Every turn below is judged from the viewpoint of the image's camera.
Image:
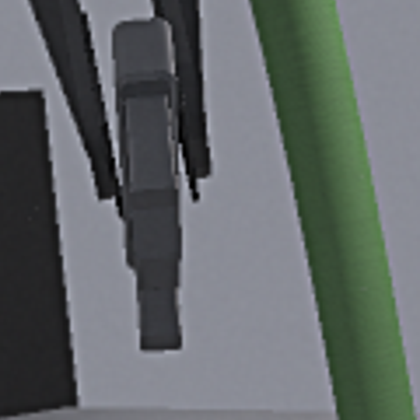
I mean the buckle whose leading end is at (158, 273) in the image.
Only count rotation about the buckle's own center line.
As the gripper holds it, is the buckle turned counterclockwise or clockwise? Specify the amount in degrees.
clockwise, 6°
